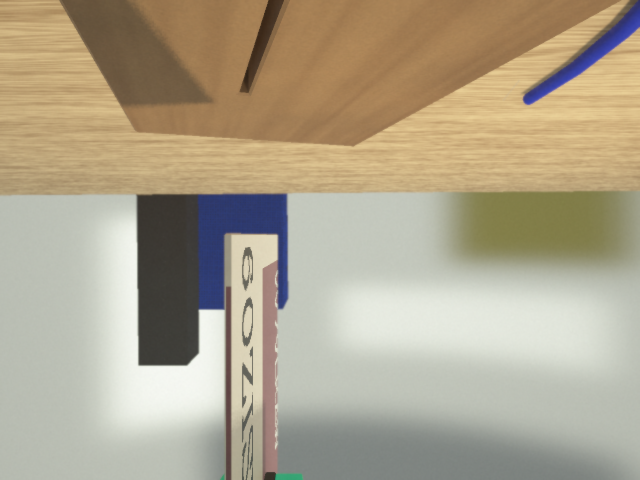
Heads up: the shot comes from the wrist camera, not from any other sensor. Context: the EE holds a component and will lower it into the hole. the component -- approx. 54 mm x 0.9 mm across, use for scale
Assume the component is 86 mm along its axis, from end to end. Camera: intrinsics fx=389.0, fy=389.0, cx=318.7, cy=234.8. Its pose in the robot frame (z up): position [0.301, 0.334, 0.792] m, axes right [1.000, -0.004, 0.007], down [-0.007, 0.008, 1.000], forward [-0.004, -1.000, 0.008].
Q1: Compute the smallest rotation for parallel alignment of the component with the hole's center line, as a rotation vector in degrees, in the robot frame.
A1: [0, 0, 0]

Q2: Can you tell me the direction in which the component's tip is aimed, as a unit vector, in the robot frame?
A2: [0.01, -0.01, -1.00]

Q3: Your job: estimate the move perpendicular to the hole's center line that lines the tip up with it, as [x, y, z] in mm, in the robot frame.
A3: [1.1, 3.3, 0.0]

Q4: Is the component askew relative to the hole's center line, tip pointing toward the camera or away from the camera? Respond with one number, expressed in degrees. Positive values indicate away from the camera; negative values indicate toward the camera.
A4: 0

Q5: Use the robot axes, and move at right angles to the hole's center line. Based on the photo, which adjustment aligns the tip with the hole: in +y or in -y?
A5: +y

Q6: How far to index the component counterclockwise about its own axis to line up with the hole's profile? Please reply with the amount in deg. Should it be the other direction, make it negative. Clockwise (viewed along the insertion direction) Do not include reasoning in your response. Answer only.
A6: -18

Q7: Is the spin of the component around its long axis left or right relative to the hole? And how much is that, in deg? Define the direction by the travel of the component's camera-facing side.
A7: 18 degrees left

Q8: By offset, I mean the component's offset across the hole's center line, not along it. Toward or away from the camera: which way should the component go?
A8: Toward the camera

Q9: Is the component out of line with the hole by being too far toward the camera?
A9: No
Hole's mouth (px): [261, 44]
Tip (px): [260, 234]
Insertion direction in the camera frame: [-0.01, -1.00, -0.01]
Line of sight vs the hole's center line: 65 degrees
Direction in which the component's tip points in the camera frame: [0.00, -1.00, 0.00]

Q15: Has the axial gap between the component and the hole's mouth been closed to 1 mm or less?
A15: No
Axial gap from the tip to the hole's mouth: 35 mm
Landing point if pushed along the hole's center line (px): [258, 53]
